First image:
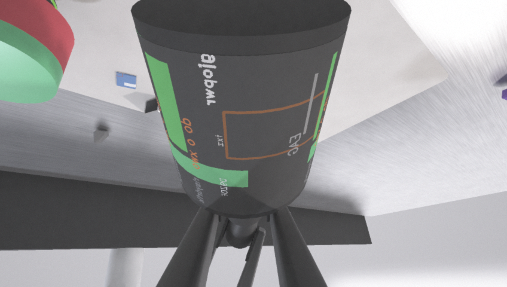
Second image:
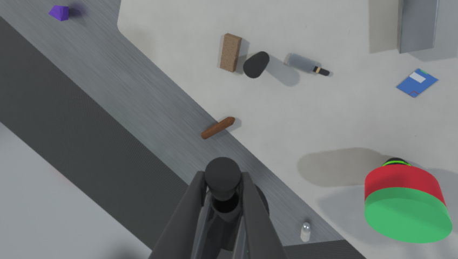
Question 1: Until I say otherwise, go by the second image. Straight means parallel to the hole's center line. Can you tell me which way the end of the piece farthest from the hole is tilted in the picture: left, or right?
Right
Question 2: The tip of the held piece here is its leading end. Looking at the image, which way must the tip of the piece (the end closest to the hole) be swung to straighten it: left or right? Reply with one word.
right
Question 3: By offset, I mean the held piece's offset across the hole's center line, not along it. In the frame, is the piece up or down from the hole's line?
It's up from the line in the frame.
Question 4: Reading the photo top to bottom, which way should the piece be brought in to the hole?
Toward the bottom
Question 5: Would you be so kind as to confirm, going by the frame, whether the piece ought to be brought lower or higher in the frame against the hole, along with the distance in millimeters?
Lower, 3.9 mm
